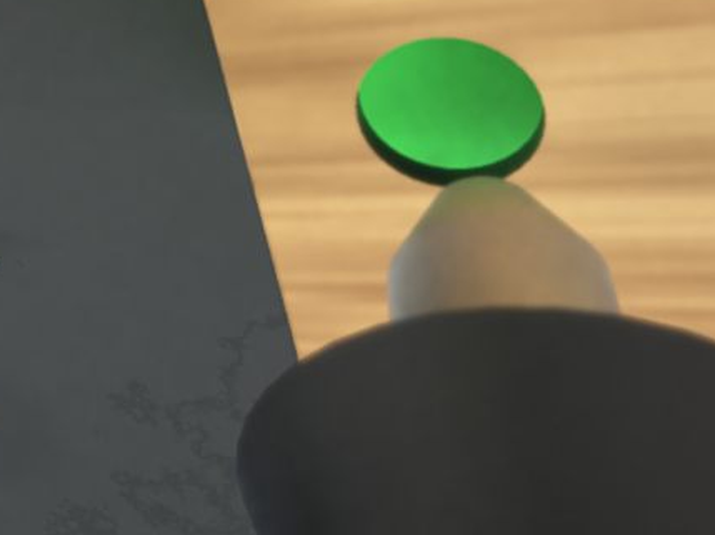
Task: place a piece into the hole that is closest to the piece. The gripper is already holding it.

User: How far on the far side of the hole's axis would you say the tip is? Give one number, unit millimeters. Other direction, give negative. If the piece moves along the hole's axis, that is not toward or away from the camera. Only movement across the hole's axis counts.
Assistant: 1.8

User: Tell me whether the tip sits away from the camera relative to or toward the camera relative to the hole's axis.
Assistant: away

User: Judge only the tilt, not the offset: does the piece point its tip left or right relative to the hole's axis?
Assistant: left

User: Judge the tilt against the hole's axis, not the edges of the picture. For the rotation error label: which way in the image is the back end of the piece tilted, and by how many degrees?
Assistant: Right, 7°

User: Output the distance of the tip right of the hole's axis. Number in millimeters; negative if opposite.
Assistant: 2.7

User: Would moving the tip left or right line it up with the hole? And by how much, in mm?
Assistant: 2.7 mm left

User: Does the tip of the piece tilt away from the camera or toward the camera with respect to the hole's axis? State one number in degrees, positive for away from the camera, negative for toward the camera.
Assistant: -9

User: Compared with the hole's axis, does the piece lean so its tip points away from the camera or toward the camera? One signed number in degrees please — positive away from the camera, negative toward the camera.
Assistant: -9

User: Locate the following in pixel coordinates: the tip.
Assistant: (483, 213)

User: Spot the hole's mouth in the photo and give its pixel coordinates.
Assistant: (447, 114)

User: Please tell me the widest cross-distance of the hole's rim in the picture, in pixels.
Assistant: 191

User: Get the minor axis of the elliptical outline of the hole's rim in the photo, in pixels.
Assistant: 149

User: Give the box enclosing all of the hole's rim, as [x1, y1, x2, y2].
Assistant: [355, 37, 545, 188]

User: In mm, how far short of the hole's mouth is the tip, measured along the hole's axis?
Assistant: 10.3 mm

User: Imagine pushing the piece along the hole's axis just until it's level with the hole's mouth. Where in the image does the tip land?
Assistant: (482, 136)

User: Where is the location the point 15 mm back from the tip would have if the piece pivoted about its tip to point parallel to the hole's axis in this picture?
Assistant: (484, 358)

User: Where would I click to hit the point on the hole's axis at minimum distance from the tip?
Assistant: (444, 188)
